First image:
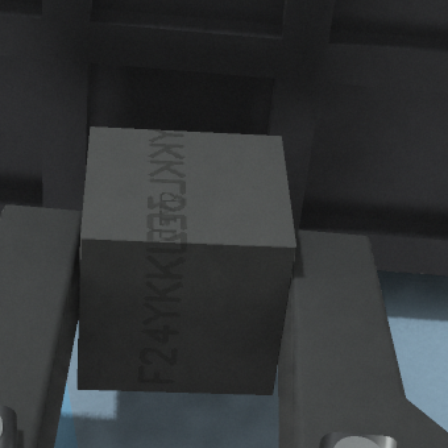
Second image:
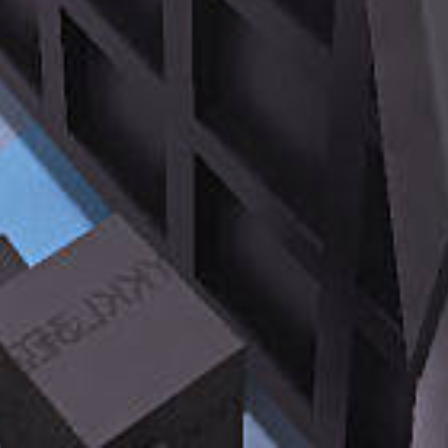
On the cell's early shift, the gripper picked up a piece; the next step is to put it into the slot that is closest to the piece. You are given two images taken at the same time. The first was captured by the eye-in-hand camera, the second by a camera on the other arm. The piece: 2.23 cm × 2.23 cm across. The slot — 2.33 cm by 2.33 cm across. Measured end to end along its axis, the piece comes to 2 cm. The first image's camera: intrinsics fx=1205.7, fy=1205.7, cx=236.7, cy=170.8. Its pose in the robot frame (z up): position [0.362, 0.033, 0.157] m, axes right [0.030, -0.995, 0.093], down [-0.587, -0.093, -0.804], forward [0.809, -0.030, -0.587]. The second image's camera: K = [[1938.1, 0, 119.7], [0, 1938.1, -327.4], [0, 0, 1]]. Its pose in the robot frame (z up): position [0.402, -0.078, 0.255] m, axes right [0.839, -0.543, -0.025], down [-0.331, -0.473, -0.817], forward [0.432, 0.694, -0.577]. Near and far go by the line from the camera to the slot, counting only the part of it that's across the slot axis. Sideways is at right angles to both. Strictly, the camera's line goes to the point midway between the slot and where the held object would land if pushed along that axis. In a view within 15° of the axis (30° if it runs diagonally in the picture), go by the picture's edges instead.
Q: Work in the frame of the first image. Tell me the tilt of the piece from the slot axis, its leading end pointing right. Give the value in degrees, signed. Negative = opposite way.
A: -3
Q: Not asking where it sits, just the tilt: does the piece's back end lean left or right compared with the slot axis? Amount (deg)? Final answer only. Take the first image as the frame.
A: right, 3°
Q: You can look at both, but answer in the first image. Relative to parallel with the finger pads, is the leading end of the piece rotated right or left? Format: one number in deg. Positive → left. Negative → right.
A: +4
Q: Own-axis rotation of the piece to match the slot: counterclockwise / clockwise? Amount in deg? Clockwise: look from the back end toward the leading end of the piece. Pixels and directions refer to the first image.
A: 0°
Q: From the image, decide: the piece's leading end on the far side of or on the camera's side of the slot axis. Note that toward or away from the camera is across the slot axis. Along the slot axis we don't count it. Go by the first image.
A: far side
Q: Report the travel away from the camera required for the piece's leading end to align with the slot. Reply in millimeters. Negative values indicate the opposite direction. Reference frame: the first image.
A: -0.9
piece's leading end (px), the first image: (180, 206)
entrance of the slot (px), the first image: (176, 147)
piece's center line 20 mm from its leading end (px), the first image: (182, 319)
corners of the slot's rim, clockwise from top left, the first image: (88, 62), (277, 78), (257, 225), (84, 211)
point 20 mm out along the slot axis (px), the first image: (168, 247)
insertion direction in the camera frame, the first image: [0.01, -0.59, 0.81]
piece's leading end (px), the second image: (180, 338)
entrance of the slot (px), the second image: (252, 280)
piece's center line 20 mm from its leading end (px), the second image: (36, 437)
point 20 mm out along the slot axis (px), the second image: (109, 367)
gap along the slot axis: 11.0 mm
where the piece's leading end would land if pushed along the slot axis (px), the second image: (257, 291)
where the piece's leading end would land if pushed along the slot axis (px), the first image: (184, 154)
